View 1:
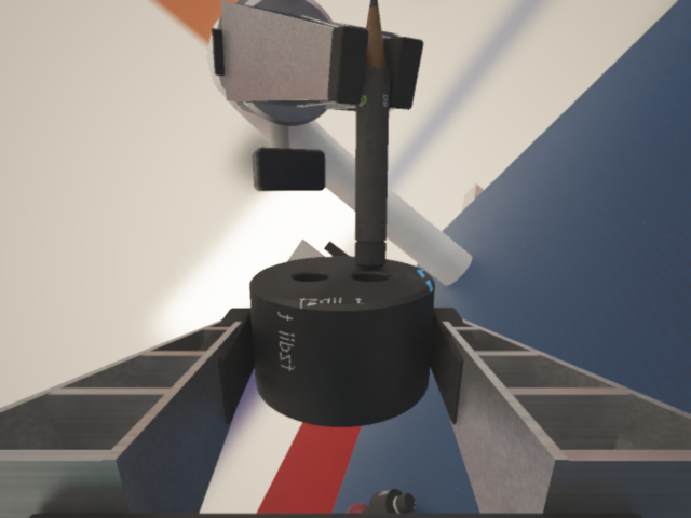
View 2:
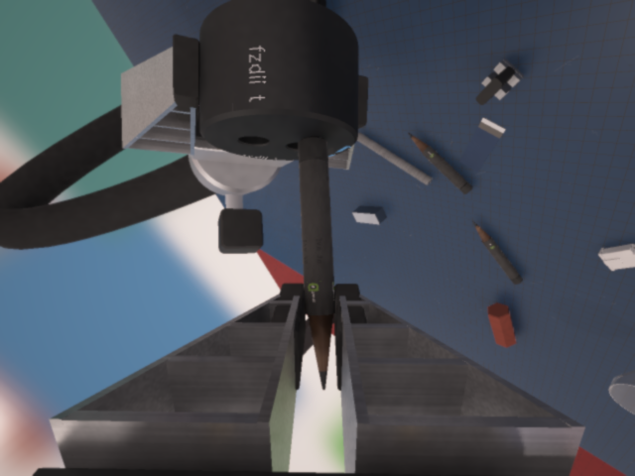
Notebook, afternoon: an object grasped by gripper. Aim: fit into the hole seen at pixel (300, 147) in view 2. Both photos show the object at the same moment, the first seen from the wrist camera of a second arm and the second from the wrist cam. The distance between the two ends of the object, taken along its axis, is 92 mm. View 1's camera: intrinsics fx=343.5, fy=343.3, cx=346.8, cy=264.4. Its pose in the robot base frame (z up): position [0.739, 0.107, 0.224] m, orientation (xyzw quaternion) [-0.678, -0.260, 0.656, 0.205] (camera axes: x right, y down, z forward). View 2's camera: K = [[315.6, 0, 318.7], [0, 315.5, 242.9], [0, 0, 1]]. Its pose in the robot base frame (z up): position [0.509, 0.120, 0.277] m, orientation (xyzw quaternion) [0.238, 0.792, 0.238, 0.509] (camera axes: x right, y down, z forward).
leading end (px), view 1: (370, 265)
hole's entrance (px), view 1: (370, 276)
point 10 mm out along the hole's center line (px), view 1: (370, 246)
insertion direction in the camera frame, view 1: [0.00, 0.97, 0.24]
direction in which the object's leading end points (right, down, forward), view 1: [-0.01, 0.99, 0.12]
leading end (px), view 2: (312, 141)
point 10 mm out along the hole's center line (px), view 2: (300, 171)
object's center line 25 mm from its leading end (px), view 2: (315, 205)
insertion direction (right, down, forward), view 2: [0.00, -1.00, -0.02]
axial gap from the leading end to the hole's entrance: 0.7 mm
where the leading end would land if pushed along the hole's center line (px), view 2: (312, 139)
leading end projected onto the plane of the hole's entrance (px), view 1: (370, 267)
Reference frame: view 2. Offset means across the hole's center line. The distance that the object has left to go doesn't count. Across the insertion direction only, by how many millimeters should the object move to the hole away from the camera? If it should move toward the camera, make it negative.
+10.6 mm
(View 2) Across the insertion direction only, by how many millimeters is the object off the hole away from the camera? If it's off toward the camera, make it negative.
-10.6 mm
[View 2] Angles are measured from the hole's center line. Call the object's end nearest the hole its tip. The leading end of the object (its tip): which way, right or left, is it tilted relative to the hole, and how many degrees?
Left, 3°
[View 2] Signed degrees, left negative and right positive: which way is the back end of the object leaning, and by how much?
+3°
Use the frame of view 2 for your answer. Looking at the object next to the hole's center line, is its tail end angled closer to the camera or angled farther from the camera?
closer
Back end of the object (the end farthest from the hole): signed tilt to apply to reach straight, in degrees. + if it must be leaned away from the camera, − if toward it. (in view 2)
6°
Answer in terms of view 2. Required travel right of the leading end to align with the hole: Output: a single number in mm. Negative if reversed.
-4.6
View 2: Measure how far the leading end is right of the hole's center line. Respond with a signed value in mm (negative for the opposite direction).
4.6
